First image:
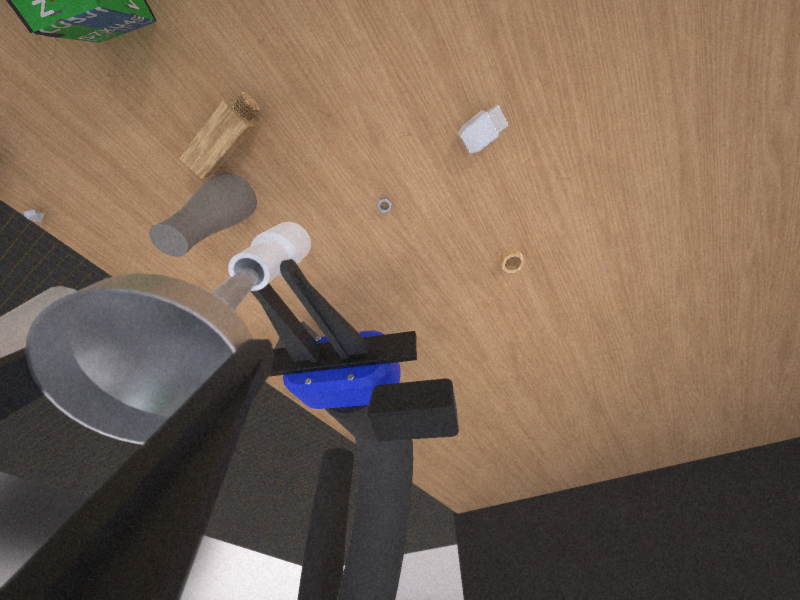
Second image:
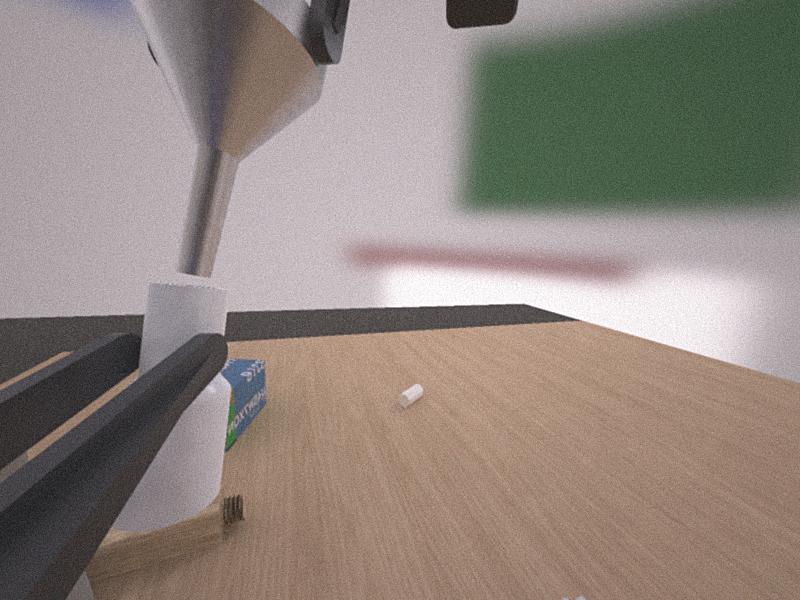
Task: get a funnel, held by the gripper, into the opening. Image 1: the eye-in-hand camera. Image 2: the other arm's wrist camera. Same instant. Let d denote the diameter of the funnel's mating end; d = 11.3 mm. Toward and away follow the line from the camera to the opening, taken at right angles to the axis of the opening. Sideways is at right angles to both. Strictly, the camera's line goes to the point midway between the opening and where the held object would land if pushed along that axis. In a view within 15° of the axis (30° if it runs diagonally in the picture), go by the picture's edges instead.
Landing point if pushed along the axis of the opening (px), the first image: (251, 274)

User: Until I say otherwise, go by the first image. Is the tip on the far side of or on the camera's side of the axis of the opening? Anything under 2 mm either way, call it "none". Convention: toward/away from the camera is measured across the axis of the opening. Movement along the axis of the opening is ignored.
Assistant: none

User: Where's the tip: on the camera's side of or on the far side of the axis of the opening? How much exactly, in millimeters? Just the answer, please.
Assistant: 0.5 mm to the camera's side

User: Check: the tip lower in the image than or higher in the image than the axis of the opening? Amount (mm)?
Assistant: 1.5 mm lower
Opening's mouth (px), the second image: (191, 285)
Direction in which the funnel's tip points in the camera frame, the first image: [-0.11, -0.41, 0.90]
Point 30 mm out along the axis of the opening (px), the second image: (202, 187)
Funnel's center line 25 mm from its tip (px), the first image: (227, 297)

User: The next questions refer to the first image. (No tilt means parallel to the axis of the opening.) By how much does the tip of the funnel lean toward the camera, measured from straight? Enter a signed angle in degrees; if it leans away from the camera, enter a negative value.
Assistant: -5°

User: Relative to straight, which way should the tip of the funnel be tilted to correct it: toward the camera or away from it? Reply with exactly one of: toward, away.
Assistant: toward
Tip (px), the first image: (248, 276)
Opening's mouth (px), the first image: (249, 272)
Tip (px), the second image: (193, 274)
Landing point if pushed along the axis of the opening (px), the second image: (191, 285)
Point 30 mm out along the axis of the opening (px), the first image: (215, 297)
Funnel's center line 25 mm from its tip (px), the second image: (210, 191)

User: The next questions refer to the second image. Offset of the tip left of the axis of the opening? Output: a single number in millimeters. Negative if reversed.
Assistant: -0.1
